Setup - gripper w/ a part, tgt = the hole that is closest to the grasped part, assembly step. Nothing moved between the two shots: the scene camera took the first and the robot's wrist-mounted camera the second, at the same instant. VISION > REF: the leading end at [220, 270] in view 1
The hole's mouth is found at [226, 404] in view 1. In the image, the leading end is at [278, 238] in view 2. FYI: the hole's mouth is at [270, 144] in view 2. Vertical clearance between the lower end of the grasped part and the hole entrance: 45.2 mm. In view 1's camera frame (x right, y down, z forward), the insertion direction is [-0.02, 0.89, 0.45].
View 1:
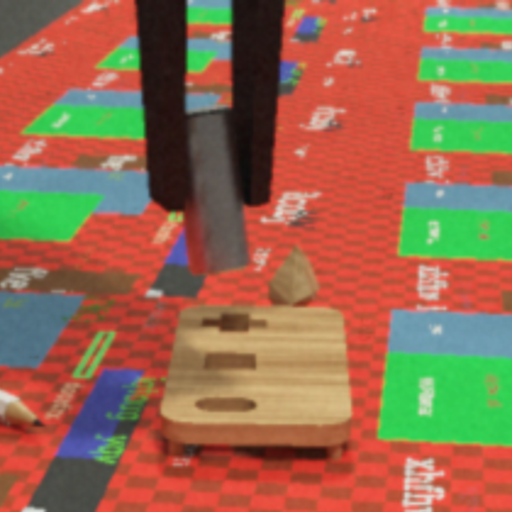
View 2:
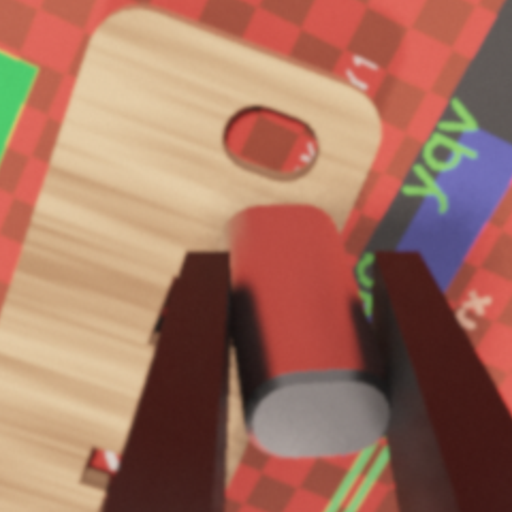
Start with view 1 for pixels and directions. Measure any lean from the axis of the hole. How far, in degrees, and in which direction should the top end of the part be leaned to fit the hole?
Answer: 7° to the right

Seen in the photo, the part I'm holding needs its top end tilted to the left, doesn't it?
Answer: No

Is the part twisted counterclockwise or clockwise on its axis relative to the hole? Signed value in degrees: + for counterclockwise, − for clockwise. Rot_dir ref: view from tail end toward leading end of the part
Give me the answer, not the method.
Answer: 21

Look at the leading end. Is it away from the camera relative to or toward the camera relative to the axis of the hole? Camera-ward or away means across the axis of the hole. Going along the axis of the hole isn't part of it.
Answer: away

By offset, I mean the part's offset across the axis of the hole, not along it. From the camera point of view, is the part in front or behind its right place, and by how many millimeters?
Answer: Behind, 3.1 mm

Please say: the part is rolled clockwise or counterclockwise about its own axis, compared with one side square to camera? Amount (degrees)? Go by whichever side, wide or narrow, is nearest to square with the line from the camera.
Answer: 17 deg counterclockwise

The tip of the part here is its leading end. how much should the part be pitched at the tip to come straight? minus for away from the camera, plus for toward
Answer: -5°

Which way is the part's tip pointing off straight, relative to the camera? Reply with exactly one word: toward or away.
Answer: toward
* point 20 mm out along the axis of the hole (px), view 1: [226, 347]
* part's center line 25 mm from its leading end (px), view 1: [210, 192]
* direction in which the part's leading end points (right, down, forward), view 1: [0.11, 0.92, 0.37]
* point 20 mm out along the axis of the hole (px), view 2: [272, 173]
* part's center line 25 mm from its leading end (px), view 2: [296, 315]
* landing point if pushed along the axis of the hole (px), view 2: [274, 160]
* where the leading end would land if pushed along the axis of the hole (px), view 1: [220, 401]
